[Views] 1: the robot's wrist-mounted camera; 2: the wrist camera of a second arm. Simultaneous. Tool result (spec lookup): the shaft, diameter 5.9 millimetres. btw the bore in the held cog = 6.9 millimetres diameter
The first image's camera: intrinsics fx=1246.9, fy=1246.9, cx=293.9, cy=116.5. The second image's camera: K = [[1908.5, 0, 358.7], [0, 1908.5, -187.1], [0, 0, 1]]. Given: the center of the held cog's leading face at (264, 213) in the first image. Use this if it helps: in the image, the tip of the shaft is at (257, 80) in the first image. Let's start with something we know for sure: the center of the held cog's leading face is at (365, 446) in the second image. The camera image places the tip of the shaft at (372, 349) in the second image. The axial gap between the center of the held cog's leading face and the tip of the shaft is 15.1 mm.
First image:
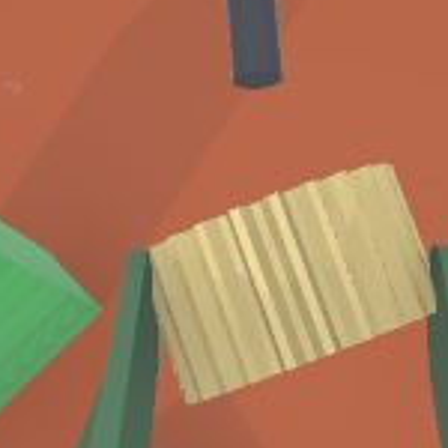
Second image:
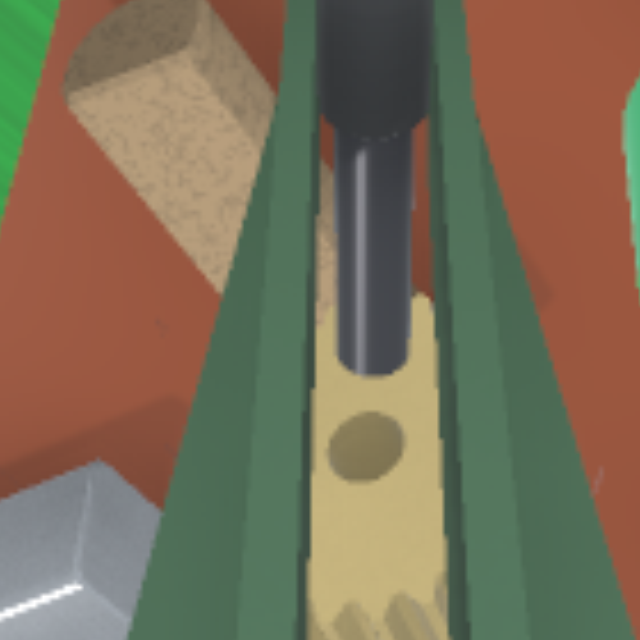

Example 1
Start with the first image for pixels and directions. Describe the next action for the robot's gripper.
Swing the held cog's back end 15° to the left and 9° toward the viewer, pivoting on its leading end. Move the held cog 0.06 cm to the right and 0.37 cm toward the viewer. Then push it straight on.
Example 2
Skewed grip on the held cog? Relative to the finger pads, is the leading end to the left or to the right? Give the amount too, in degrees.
Left, 20°
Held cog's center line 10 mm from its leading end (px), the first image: (294, 294)
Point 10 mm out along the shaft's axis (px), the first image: (265, 161)
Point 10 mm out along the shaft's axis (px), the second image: (372, 438)
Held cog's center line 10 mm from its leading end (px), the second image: (395, 509)
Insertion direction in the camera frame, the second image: [0.00, -0.87, -0.49]
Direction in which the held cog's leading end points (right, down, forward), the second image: [-0.26, -0.76, -0.60]
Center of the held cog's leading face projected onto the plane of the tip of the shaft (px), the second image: (366, 316)
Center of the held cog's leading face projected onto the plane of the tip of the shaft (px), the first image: (254, 91)
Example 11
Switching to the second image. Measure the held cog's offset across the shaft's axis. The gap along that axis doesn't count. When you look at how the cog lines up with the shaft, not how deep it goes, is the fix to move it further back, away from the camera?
No
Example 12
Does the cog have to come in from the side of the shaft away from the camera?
Yes
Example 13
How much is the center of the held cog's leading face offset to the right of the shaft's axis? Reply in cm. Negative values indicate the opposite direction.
-0.06
